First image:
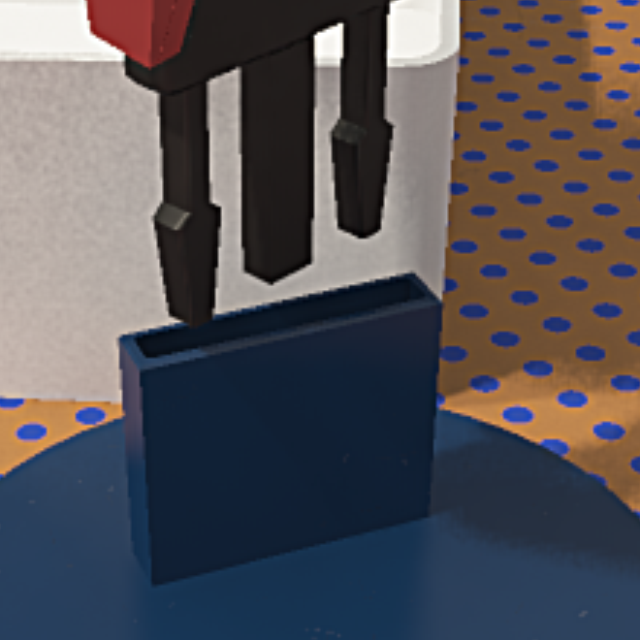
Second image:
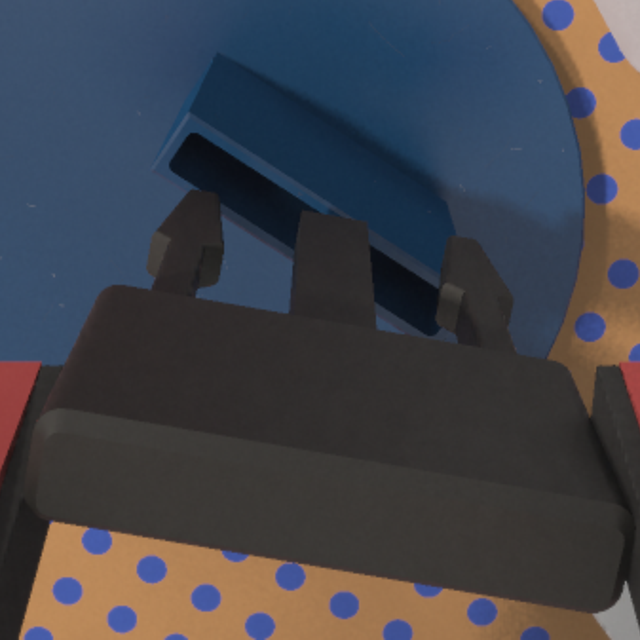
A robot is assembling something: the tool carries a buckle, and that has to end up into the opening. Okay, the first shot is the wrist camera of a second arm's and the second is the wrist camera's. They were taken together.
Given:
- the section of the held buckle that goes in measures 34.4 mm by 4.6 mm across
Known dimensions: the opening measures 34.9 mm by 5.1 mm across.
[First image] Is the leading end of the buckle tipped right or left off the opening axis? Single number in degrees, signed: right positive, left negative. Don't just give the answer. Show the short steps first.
Leading end at [277, 270]
30 mm back along its center line: [277, 16]
If it were straight, that would be at [277, 16]
The difference has a component of 0.0 px right
At about 9.58 px/mm, that's 0.0 / 9.58 = 0.0 mm
Its tail end leans asin(0.0 / 30) = 0° that way
Answer: 0
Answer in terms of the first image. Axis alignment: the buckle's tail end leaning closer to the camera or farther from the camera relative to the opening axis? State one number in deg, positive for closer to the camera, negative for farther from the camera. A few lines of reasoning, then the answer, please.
Leading end at [277, 270]
30 mm back along its center line: [277, 16]
If it were straight, that would be at [277, 16]
The difference has a component of 0.0 px closer to the camera
At about 3.76 px/mm, that's 0.0 / 3.76 = 0.0 mm
Its tail end leans asin(0.0 / 30) = 0° that way
Answer: 0
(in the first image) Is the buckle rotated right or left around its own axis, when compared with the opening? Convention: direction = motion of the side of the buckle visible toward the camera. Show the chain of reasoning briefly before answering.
Across its leading end, its midline runs from [263, 263] to [292, 277]
Matched to the opening, that would run from [270, 261] to [285, 279]
So it's rolled about 23° right
Answer: Right
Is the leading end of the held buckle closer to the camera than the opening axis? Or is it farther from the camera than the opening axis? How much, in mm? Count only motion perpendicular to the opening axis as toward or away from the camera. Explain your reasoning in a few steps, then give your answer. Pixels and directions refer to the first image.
The first image: leading end at [277, 270], opening at [281, 317]
The second image: leading end at [330, 235], opening at [313, 235]
Let g be the gap along the axis, d the offset away from the first image's camera, and s the offset to the right in the first image
s ≈ -0.5 mm
In the first image it looks 5.3 mm out along the axis: 0.86 g + 0.51 d = 5.3
In the second image it looks 1.8 mm across the axis (right is positive): 0.81 d + 0.59 s = 1.8
Solving: g = 4.6 mm, d = 2.6 mm
Answer: 2.6 mm farther
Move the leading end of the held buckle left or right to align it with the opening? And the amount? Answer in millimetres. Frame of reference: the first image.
0.5 mm right
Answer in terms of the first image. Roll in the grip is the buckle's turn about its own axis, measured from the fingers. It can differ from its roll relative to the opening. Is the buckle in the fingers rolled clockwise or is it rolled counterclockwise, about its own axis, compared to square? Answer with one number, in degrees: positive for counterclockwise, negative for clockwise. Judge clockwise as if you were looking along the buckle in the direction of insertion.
-10
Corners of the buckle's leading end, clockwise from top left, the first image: [165, 313], [354, 217], [382, 229], [194, 328]
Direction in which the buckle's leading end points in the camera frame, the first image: [0.03, 0.76, 0.64]
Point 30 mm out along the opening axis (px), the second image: [308, 367]
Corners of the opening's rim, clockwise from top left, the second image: [191, 129], [459, 302], [432, 339], [165, 167]
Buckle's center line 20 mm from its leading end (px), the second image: [330, 318]
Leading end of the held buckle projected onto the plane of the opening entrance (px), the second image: [330, 219]
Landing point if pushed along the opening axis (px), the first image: [277, 305]
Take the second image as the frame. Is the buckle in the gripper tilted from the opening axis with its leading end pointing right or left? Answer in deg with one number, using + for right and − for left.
0
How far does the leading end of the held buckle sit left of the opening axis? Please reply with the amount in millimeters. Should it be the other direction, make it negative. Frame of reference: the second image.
-1.8
